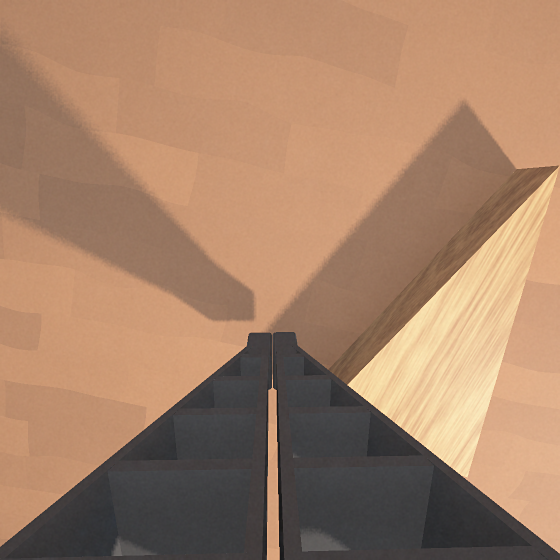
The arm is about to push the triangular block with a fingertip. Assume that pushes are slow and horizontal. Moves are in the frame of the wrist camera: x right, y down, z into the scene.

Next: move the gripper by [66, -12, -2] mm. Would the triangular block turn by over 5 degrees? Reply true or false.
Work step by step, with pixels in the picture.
The push goes from [272, 347] to [458, 314].
In the picture, it goes mostly right.
The center of mass is at [426, 358]. Projected to the push's height, it's at [429, 361].
The push's line passes above the center of mass.
Pushing right, above the center of mass, turns it clockwise.
Answer: true
